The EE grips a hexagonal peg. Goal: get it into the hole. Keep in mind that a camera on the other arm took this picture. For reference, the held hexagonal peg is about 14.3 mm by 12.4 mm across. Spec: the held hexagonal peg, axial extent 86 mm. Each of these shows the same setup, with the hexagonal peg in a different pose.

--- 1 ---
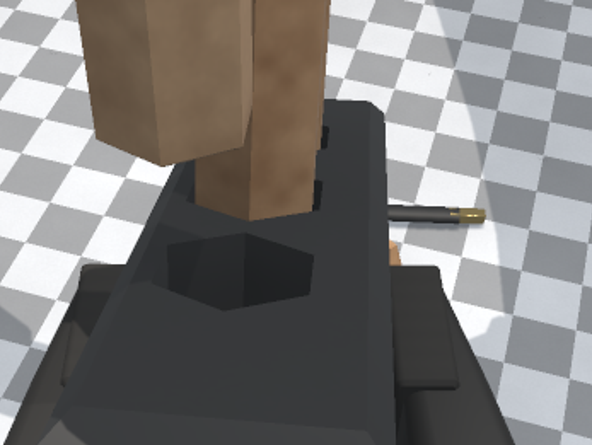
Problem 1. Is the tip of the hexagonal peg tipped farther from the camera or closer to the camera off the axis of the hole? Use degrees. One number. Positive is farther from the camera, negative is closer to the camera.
12
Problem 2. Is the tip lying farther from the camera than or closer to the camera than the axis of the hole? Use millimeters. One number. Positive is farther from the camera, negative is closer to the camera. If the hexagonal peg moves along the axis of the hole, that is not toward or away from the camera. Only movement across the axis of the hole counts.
1
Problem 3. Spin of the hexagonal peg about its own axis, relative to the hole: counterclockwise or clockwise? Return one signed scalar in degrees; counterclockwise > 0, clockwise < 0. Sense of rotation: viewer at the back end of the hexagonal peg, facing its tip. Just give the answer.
-1
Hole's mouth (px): [235, 268]
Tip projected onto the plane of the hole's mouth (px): [178, 264]
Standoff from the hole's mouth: 13 mm

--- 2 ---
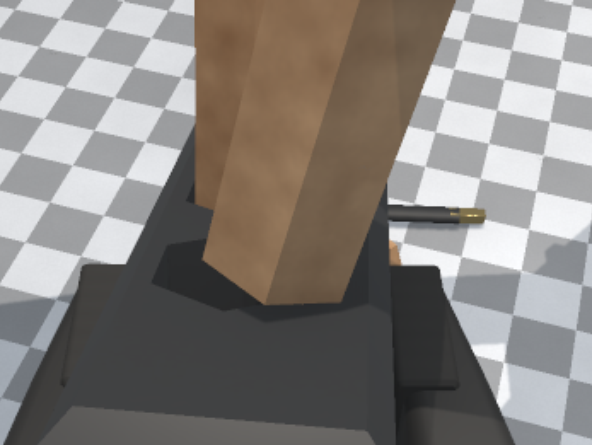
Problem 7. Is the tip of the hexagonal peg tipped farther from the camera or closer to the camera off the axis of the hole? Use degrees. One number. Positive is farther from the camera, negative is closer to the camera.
9
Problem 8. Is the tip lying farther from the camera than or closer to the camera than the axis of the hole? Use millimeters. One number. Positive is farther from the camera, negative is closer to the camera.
-4
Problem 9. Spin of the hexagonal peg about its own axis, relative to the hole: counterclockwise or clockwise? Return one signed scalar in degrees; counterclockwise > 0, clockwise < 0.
-3
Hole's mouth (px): [235, 268]
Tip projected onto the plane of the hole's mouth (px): [276, 288]
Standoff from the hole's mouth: 3 mm

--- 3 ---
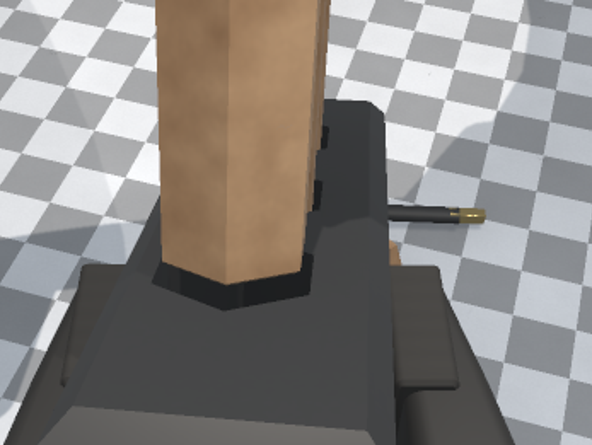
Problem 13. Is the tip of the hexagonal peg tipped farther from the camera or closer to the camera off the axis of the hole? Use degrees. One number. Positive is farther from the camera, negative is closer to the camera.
0
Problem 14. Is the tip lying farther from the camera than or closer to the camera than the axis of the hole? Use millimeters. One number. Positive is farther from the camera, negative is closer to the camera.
0
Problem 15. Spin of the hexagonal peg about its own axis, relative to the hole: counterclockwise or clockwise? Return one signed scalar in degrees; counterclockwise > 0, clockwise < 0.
0
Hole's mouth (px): [235, 268]
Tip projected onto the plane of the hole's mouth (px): [235, 268]
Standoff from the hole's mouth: 2 mm

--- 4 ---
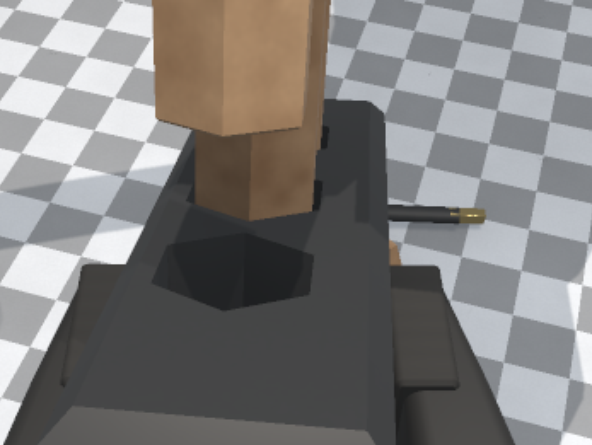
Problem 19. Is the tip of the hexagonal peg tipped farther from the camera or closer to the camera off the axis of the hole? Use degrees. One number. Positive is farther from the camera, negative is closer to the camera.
0
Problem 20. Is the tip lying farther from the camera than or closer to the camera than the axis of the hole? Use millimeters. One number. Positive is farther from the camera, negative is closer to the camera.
2
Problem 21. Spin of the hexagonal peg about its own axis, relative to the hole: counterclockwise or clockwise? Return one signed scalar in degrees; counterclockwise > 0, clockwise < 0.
0
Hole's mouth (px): [235, 268]
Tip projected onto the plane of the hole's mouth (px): [230, 257]
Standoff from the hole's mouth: 14 mm

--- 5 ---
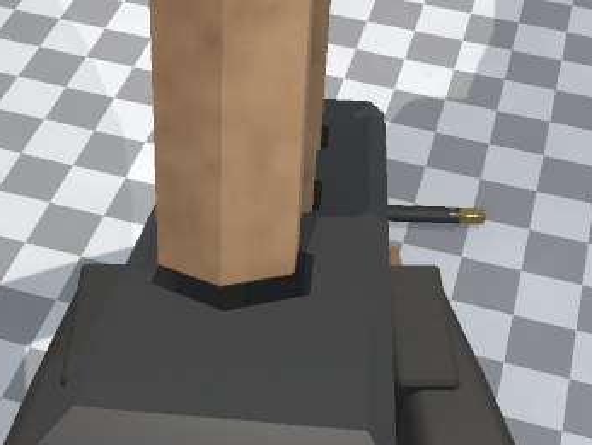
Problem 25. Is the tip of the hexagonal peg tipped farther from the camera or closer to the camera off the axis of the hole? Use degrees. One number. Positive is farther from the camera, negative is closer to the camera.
0
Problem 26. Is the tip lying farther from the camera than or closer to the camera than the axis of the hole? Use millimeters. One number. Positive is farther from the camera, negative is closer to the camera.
1
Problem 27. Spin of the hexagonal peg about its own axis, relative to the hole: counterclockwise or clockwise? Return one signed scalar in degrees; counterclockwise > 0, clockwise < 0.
0
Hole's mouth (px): [235, 268]
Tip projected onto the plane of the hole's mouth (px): [230, 264]
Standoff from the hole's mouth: 1 mm

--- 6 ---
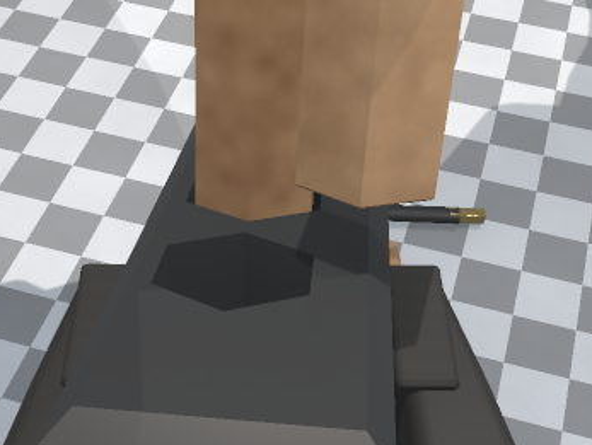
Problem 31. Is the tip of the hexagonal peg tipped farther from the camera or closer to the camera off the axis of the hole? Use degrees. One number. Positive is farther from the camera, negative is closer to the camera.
2
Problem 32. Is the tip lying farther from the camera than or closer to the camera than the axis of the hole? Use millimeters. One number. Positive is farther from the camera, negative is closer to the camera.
4
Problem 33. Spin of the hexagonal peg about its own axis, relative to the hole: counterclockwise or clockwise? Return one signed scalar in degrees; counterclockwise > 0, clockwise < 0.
-5
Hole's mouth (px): [235, 268]
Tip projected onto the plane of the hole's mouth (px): [360, 255]
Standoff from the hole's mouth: 8 mm

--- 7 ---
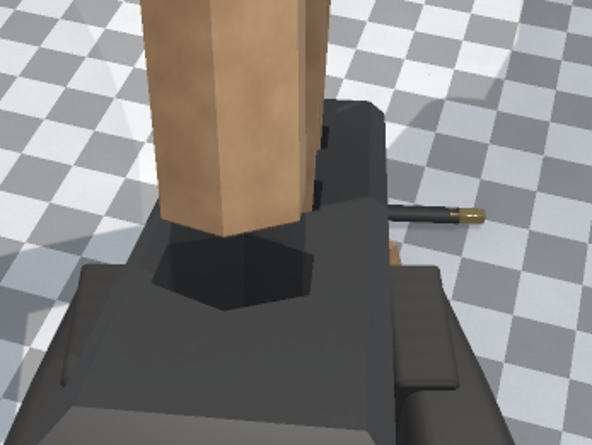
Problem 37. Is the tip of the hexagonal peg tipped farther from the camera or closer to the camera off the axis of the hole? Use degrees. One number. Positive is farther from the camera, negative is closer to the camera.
0
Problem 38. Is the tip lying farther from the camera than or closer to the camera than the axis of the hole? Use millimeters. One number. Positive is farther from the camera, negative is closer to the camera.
2
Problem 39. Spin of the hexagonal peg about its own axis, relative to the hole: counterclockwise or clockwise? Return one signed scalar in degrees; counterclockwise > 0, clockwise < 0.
-1
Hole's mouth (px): [235, 268]
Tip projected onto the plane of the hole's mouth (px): [234, 260]
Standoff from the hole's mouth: 5 mm

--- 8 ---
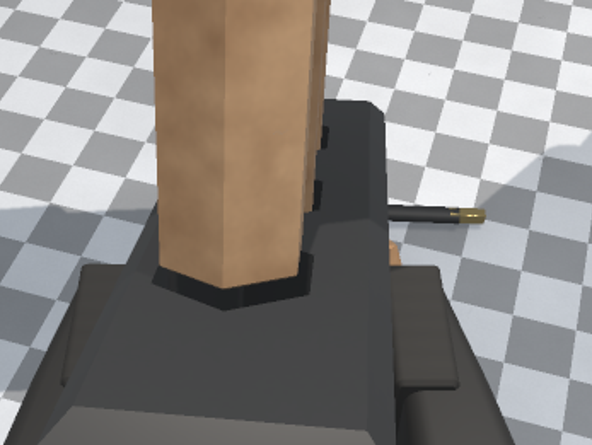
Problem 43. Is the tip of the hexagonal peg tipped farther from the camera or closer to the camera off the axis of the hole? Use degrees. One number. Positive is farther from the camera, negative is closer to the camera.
0
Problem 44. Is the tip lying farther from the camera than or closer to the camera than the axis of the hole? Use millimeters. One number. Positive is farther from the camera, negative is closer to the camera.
0
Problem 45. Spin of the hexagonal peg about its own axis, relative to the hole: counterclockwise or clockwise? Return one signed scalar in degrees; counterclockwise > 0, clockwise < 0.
0
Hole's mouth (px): [235, 268]
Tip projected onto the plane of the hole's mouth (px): [232, 267]
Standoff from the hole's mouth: 1 mm
